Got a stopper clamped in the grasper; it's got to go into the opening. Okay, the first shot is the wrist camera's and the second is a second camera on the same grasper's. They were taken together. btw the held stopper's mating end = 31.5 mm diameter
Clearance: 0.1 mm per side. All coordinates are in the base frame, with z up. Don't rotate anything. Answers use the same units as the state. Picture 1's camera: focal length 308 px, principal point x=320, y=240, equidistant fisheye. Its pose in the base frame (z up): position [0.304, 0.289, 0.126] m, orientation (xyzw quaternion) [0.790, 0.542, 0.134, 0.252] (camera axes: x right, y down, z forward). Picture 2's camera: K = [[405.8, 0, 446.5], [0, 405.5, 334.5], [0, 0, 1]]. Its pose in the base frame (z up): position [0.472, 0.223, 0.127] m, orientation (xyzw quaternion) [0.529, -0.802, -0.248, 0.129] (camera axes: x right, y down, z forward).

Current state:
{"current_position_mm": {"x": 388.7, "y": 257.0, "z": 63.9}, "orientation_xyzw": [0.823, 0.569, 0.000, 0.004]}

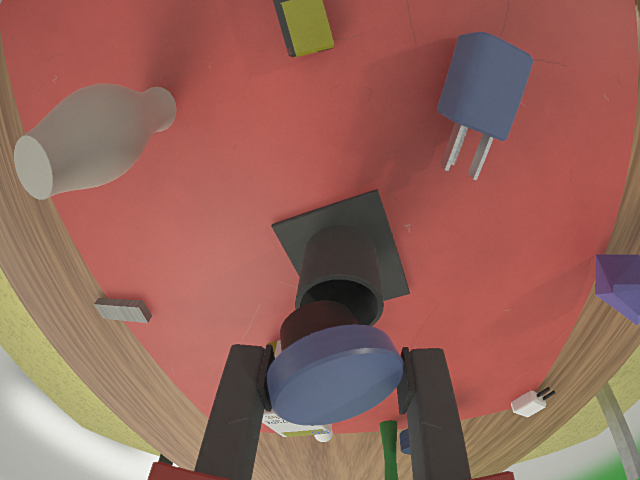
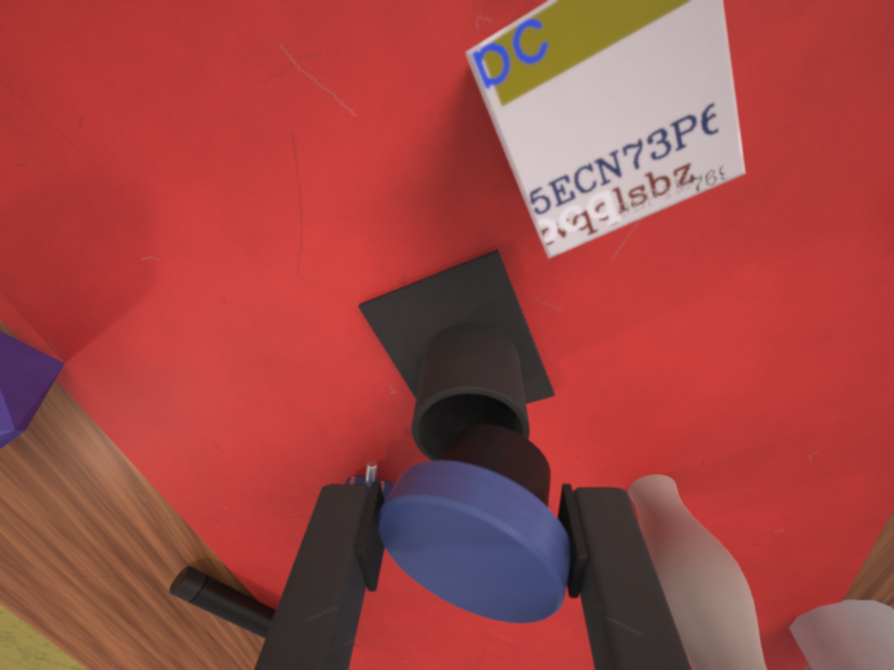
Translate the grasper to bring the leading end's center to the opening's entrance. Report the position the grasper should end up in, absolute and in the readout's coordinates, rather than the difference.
{"x": 391.8, "y": 264.6, "z": 53.1}
